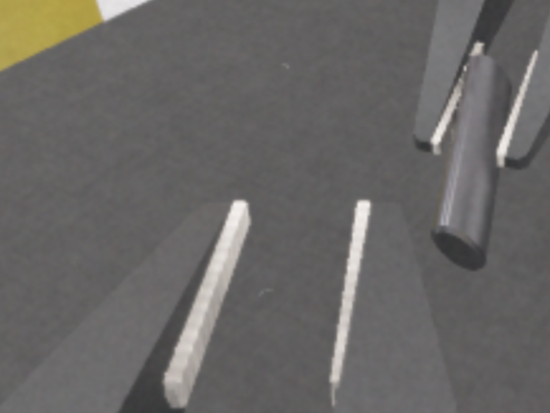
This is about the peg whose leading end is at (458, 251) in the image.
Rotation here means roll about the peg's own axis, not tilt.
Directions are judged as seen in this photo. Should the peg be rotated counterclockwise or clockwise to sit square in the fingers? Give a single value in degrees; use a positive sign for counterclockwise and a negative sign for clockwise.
-29
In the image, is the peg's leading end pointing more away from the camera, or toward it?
toward
